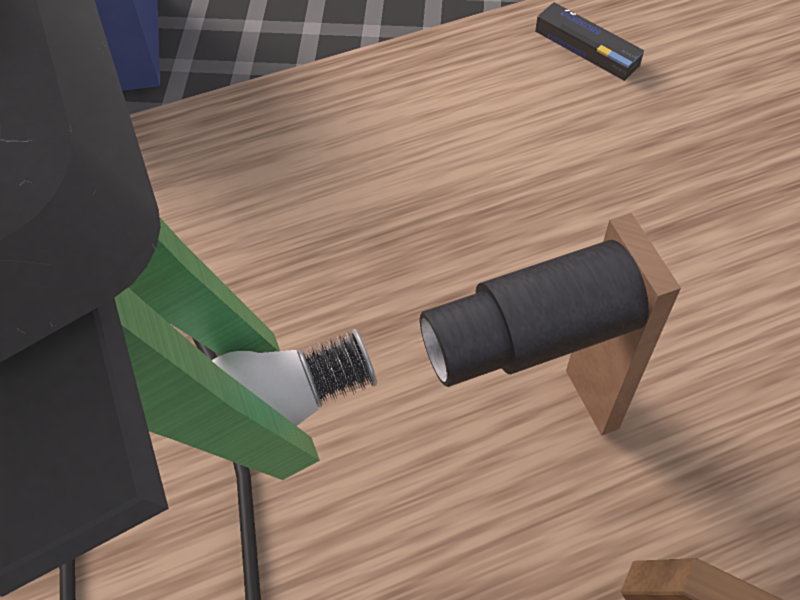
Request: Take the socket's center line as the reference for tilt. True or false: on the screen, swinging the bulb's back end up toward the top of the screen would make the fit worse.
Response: False
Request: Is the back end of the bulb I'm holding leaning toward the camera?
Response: No.
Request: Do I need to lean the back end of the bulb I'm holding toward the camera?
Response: Yes.
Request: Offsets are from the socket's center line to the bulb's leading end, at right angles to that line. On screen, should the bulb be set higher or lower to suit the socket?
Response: lower
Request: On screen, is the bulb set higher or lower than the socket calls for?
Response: higher
